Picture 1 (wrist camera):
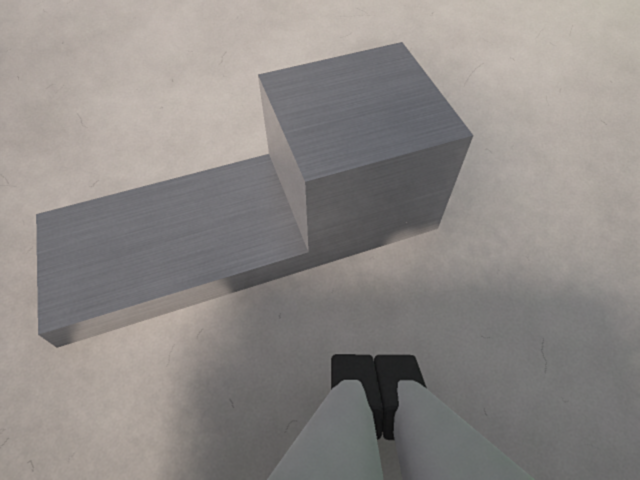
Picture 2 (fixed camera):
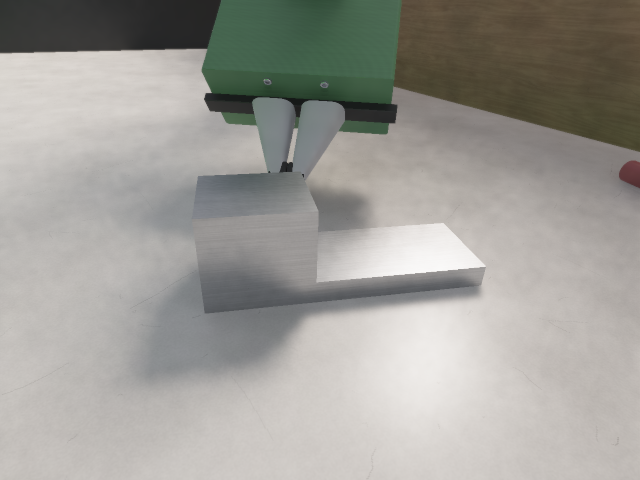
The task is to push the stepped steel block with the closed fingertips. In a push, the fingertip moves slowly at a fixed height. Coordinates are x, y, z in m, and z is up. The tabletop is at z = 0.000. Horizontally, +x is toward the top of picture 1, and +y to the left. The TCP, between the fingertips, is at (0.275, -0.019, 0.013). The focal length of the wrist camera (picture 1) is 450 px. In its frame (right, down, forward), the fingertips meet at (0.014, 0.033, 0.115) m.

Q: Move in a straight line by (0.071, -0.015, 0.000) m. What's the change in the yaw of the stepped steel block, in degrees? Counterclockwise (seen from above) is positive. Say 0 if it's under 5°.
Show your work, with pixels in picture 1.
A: The push goes from (373, 368) to (403, 162).
In picture 1, it goes mostly up.
The center of mass is at (301, 182). Projected to the push's height, it's at (302, 189).
The push's line passes right of the center of mass.
Pushing up, right of the center of mass, turns it counterclockwise.
Answer: 24
